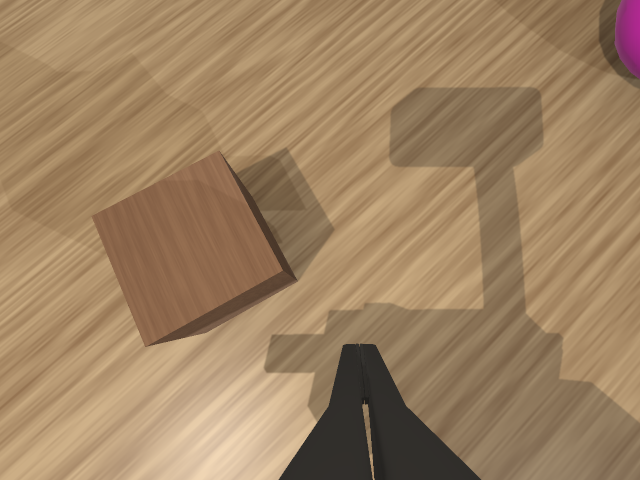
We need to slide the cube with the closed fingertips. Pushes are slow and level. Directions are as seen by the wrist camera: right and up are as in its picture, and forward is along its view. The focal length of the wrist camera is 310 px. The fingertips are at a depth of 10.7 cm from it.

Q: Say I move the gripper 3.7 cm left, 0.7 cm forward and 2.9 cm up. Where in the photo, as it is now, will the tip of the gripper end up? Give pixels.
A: [257, 262]

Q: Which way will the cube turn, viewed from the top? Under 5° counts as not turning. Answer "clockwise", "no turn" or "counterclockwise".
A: counterclockwise
